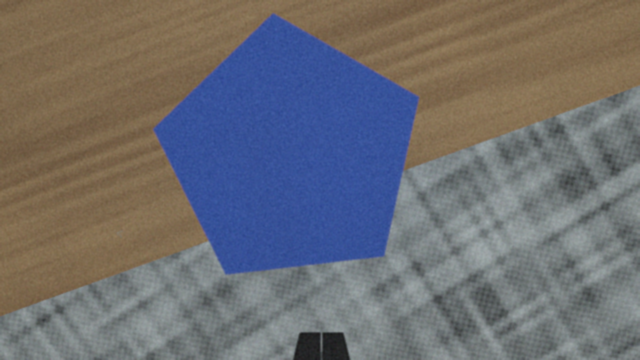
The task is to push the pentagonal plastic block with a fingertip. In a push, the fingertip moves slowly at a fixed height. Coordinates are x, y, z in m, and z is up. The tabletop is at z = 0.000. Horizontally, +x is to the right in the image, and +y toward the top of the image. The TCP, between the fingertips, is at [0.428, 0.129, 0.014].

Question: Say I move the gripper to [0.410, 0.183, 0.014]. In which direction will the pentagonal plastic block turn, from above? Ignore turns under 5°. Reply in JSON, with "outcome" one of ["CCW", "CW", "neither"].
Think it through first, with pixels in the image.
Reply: The push goes from [321, 348] to [263, 181].
In the image, it goes mostly up.
The center of mass is at [295, 152].
The push's line passes left of the center of mass.
Pushing up, left of the center of mass, turns it clockwise.
Answer: {"outcome": "CW"}
